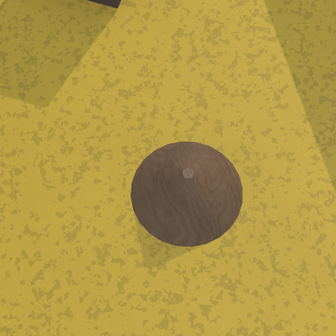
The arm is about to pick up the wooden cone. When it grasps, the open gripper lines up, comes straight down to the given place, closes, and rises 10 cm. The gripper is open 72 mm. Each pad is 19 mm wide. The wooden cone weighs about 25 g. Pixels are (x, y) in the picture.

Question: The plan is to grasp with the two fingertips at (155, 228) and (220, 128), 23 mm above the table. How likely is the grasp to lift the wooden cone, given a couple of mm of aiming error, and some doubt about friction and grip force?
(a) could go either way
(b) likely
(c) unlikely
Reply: c
